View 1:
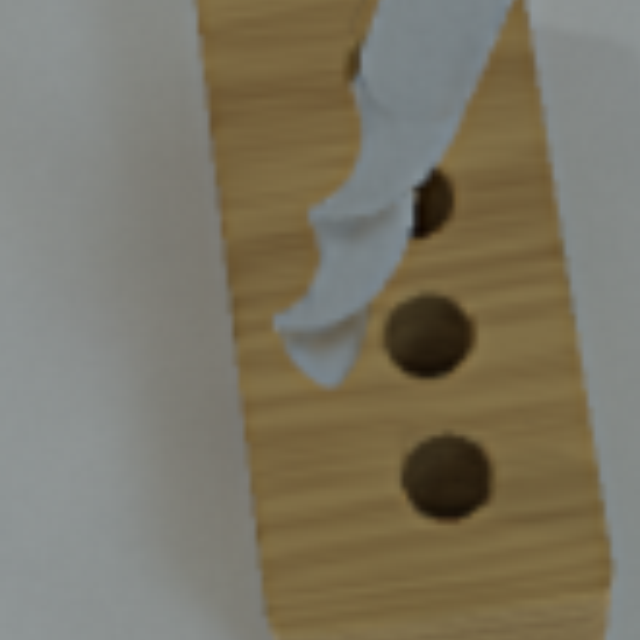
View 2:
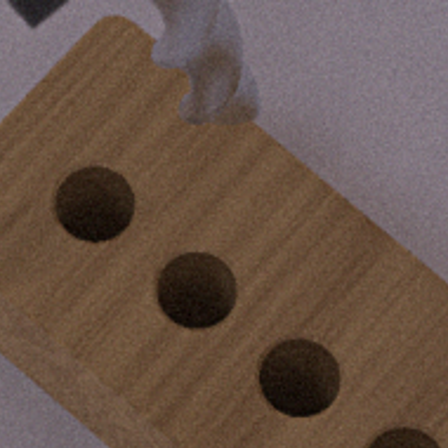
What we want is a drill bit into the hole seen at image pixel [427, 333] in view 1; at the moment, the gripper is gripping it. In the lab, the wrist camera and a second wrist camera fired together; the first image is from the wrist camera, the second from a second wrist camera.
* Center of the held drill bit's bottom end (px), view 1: [310, 351]
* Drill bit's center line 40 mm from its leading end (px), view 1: [409, 93]
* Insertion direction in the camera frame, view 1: [0.00, 0.26, 0.97]
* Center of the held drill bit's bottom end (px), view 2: [220, 106]
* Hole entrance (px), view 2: [197, 288]
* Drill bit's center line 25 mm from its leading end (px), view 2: [188, 24]
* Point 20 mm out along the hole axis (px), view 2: [212, 213]
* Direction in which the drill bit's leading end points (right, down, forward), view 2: [0.17, 0.01, 0.99]
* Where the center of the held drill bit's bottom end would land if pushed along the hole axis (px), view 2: [208, 171]
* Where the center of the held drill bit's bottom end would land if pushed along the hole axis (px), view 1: [325, 423]
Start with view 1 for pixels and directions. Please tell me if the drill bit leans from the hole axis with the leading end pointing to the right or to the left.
Left
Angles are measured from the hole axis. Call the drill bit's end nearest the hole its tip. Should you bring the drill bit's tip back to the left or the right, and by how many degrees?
The right, 13°
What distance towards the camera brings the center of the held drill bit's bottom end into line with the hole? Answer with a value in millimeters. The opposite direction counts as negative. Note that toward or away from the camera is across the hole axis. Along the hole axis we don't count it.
-6.7
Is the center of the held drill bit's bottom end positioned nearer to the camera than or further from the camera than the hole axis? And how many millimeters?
Nearer, 6.7 mm
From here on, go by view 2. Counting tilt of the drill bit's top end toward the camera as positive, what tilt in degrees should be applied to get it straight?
-11°
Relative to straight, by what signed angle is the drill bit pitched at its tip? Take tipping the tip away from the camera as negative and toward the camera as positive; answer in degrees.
-11°
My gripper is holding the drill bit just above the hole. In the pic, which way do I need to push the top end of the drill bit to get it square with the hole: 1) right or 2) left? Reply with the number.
1
